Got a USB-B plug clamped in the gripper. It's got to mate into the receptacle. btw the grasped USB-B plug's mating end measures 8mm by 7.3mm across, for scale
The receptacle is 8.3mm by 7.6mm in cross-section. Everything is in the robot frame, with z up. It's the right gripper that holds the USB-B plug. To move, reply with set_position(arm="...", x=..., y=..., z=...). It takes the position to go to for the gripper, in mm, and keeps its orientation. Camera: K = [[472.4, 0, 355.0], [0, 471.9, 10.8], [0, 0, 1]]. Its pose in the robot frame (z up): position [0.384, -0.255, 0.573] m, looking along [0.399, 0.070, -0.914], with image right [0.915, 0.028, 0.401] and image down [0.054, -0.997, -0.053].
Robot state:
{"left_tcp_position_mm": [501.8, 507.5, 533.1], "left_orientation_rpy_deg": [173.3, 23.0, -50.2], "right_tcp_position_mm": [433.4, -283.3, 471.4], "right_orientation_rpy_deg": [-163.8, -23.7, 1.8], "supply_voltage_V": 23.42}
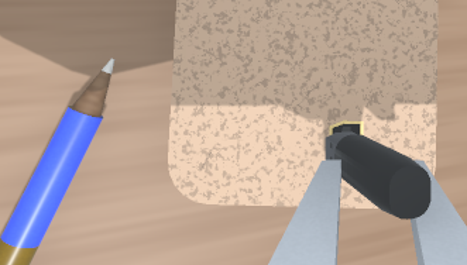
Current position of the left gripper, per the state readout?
[501.8, 507.5, 533.1]
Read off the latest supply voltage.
23.42 V
